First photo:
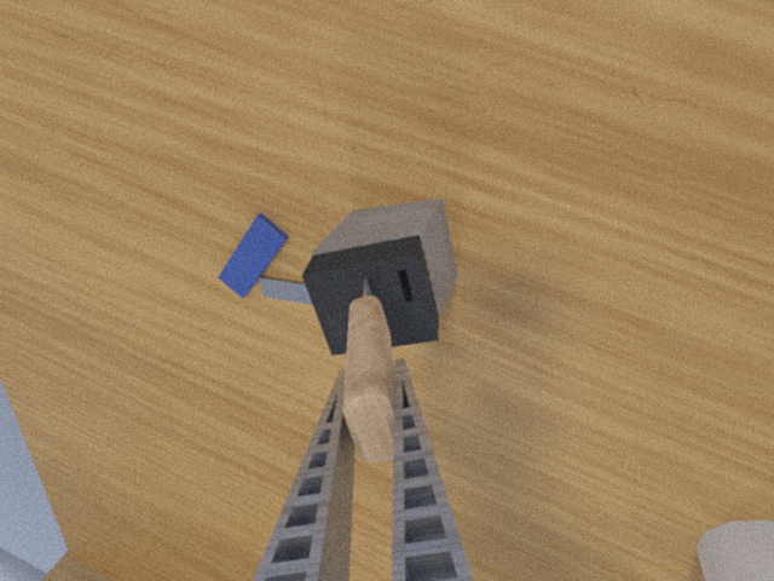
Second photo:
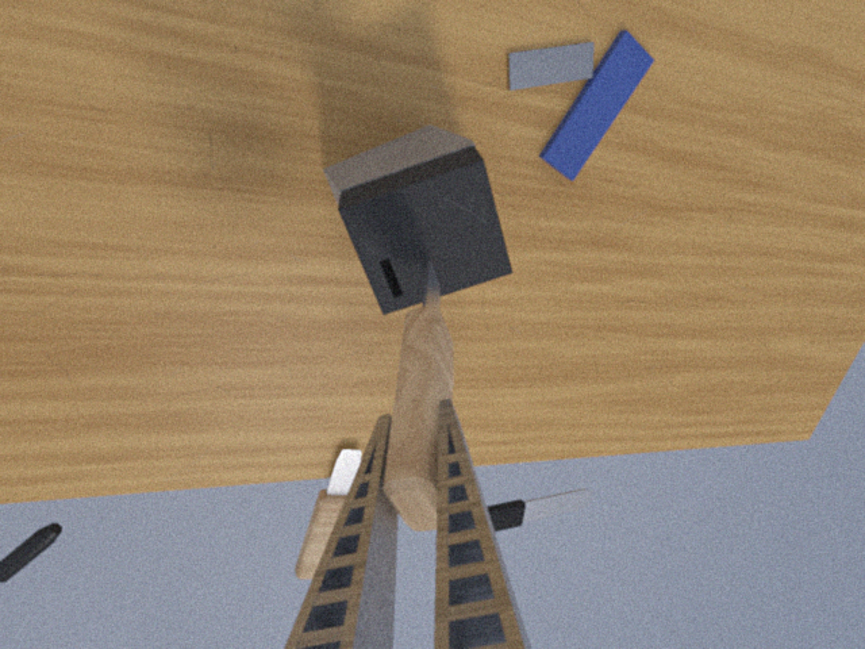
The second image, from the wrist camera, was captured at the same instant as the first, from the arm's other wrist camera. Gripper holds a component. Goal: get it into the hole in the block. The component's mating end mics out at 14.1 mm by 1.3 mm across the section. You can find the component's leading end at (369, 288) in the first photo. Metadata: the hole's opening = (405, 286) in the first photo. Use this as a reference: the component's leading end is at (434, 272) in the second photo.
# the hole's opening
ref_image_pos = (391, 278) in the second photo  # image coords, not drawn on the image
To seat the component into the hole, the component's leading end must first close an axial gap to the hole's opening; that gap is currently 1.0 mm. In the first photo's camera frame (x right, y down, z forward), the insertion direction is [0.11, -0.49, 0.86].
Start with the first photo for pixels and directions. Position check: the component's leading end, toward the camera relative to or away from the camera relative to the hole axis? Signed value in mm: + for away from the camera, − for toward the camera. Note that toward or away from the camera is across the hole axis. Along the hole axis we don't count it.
4.4
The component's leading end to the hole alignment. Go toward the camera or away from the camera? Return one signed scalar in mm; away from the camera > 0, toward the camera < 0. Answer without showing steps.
-4.4
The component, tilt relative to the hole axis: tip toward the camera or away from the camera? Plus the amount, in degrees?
away, 9°
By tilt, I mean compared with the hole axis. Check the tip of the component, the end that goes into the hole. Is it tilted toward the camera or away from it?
Away from it
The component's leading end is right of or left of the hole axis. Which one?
left
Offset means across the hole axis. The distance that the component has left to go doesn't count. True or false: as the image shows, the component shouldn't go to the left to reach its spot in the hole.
True
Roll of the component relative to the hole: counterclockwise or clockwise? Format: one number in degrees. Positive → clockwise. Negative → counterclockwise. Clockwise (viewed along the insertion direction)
-1
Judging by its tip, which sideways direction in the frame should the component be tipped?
Right
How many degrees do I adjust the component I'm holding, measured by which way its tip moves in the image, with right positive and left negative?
7°
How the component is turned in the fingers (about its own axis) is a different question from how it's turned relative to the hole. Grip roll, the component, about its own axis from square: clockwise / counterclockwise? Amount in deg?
0°
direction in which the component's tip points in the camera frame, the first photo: [-0.04, -0.37, 0.93]
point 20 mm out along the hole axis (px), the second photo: (393, 304)
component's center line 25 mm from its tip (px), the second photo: (431, 312)
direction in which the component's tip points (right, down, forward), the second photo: [0.05, -0.64, 0.77]
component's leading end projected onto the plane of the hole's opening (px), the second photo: (433, 271)
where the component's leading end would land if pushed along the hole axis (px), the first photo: (369, 287)
